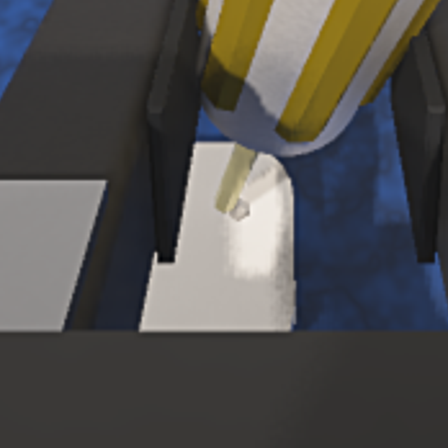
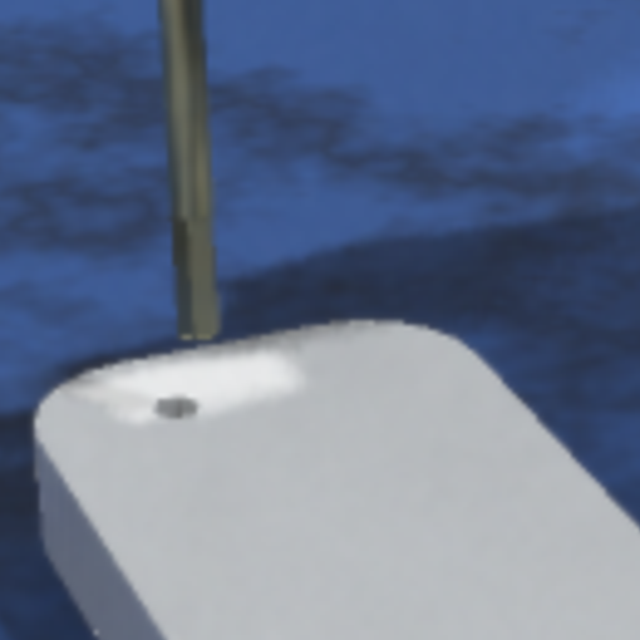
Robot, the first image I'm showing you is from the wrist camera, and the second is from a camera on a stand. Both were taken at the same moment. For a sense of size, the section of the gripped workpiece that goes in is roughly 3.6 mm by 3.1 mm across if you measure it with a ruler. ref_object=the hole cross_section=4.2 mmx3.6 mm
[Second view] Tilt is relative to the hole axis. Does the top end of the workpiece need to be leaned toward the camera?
Yes
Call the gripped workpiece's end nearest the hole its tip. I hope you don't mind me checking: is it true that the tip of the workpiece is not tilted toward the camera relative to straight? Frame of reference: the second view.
No
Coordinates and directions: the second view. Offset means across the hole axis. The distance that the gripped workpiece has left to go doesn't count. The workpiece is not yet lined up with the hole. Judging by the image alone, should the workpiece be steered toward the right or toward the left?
Toward the left
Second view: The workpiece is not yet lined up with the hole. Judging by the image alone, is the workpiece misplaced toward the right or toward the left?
Toward the right
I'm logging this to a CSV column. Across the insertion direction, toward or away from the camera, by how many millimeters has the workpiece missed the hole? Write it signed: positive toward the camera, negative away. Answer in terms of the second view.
1.3
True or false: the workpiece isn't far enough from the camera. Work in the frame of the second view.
True
